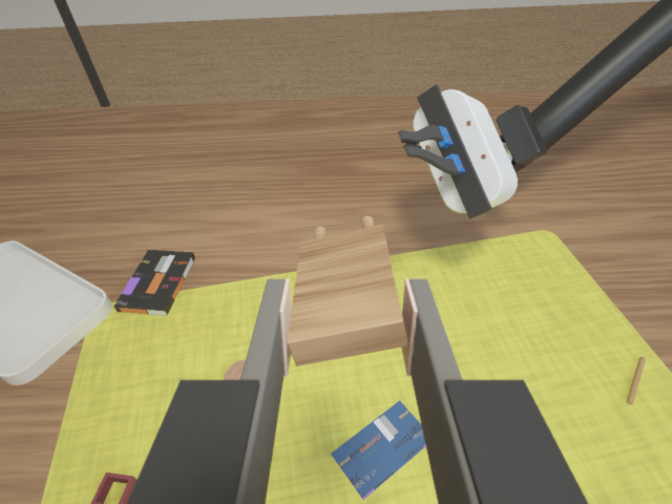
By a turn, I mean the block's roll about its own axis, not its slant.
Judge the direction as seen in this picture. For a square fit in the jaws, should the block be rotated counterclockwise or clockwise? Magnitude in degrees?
clockwise, 14°
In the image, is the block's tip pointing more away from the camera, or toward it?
away
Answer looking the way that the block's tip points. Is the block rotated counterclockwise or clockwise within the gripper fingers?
counterclockwise
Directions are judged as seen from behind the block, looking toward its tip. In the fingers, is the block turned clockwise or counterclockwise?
counterclockwise
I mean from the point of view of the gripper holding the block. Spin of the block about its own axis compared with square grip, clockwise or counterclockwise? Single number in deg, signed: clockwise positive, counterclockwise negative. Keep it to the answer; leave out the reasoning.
-14
